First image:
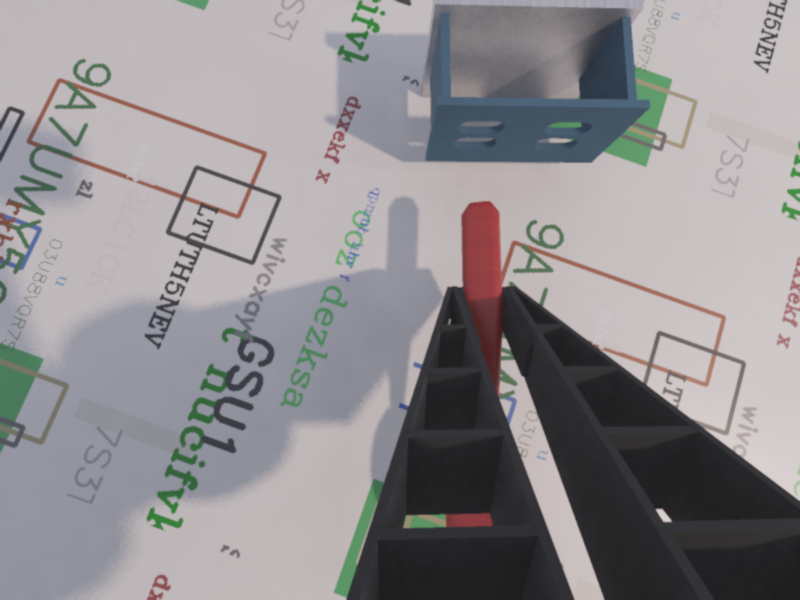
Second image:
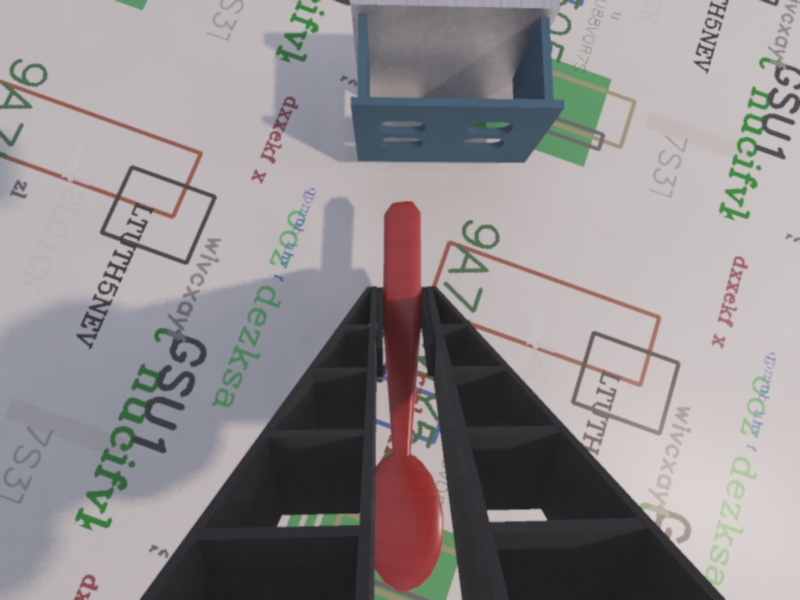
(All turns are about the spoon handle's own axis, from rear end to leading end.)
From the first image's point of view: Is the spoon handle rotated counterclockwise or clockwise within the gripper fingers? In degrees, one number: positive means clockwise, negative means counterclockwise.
-21
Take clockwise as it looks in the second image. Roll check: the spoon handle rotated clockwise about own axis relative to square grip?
No
